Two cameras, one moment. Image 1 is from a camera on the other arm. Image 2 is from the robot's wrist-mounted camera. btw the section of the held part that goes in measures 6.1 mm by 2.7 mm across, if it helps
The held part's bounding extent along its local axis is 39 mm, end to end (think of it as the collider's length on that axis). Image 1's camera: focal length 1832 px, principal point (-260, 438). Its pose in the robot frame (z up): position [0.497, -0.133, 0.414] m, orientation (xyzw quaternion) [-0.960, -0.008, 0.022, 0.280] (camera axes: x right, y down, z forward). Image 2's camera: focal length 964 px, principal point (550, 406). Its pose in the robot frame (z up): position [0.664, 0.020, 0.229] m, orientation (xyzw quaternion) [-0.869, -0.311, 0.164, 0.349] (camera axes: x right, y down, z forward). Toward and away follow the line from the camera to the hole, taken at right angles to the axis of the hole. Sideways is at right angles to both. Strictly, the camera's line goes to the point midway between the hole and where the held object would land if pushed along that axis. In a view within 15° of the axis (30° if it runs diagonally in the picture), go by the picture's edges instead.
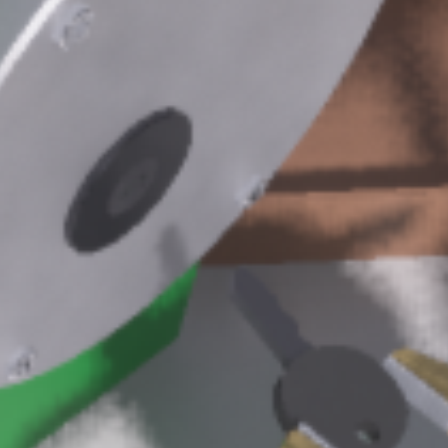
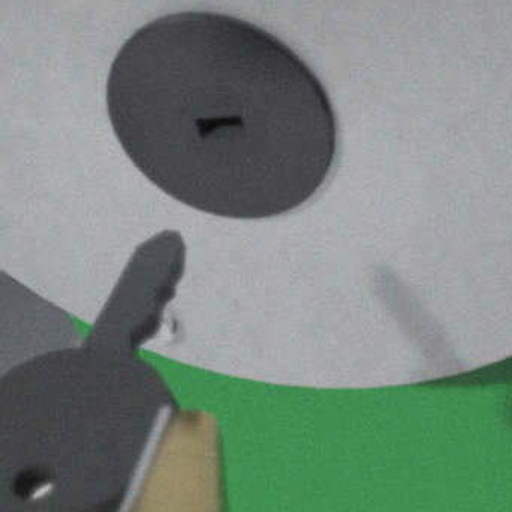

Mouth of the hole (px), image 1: (132, 185)
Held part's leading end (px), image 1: (235, 272)
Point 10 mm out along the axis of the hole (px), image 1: (175, 219)
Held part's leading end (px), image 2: (175, 238)
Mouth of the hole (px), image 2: (221, 127)
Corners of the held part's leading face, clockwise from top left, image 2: (164, 229), (179, 231), (186, 247), (172, 246)
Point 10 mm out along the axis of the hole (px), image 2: (202, 166)
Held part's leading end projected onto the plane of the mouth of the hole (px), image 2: (224, 136)
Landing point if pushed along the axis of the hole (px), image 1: (132, 190)
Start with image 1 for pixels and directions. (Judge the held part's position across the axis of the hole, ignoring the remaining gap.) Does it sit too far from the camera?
Yes.
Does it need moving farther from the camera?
No.
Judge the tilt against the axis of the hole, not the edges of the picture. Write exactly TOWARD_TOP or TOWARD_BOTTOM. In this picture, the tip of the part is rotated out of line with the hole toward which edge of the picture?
TOWARD_TOP
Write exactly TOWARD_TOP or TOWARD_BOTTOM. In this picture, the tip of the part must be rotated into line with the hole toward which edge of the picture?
TOWARD_BOTTOM
